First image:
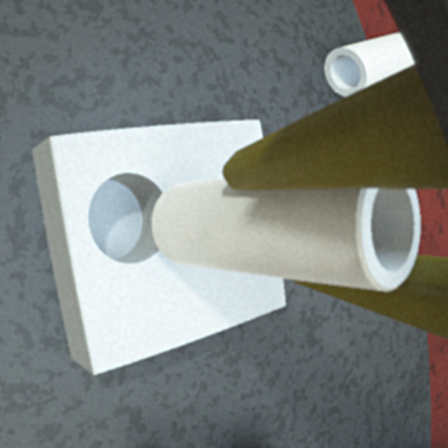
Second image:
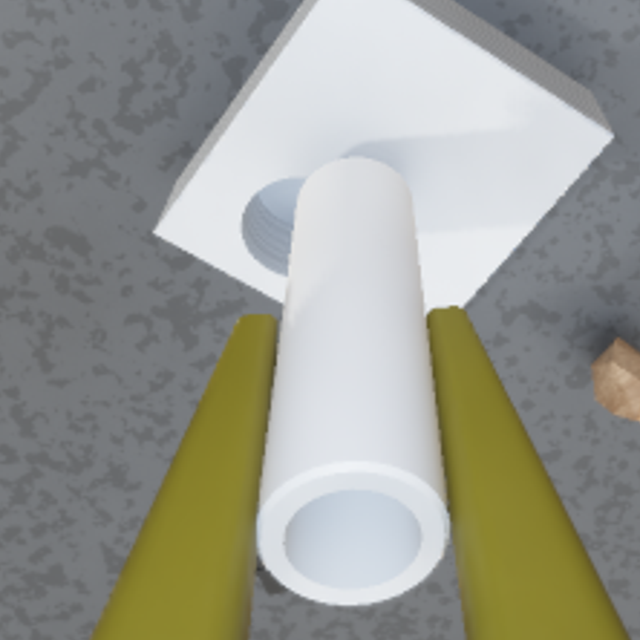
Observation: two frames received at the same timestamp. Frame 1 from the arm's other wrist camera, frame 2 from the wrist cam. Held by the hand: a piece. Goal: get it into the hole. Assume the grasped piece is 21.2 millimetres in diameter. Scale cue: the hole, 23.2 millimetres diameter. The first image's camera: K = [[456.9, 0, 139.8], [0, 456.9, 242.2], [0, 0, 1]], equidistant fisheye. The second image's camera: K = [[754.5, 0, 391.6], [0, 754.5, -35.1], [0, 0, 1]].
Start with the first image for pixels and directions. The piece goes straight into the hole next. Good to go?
Not yet. Shift the piece 2.3 mm up in the image and 13.4 mm toward the camera. Then push it straight in.
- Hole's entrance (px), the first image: (130, 218)
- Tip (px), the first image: (187, 224)
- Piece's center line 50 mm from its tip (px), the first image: (351, 224)
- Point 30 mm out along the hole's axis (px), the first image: (198, 213)
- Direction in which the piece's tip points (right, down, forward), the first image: [-0.48, -0.03, 0.87]
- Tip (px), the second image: (355, 208)
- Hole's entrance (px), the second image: (301, 229)
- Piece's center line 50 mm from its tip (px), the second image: (353, 464)
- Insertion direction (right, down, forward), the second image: [-0.01, -0.31, 0.95]
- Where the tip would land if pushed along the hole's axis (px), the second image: (356, 191)
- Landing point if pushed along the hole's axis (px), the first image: (176, 224)
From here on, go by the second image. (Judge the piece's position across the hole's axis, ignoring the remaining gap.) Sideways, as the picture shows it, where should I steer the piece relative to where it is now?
Further left
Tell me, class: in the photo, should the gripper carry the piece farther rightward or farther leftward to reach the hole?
It should carry it farther leftward.
